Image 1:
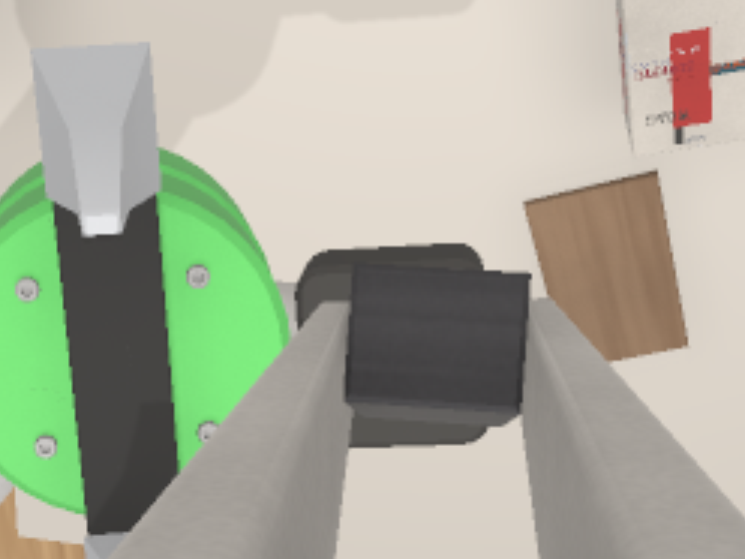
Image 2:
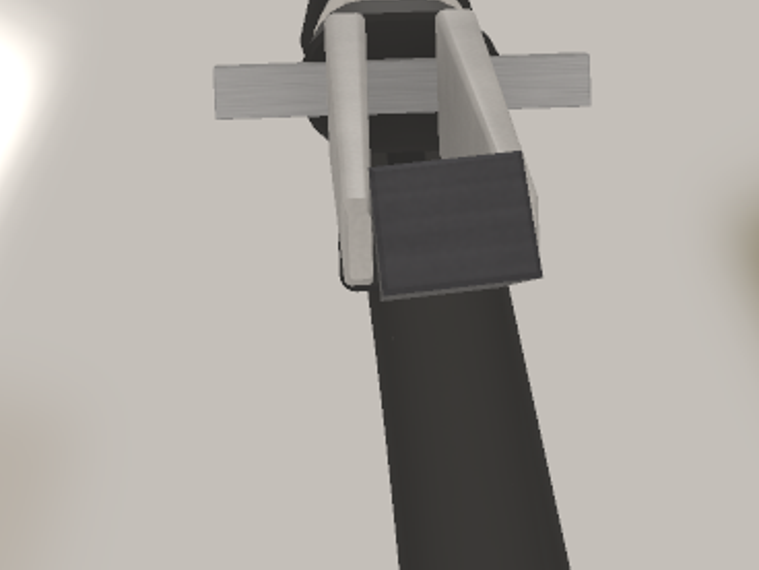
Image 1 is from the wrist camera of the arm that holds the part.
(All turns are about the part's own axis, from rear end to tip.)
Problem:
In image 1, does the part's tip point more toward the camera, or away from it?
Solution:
away

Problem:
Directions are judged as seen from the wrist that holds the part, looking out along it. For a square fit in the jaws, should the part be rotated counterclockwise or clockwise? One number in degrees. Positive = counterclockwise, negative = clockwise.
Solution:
4

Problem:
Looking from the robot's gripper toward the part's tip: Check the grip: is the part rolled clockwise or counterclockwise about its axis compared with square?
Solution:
clockwise

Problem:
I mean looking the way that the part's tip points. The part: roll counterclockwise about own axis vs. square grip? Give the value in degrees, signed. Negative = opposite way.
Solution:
-4

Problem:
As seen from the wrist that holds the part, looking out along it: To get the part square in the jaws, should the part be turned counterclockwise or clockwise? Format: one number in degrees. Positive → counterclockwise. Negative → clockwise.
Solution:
4
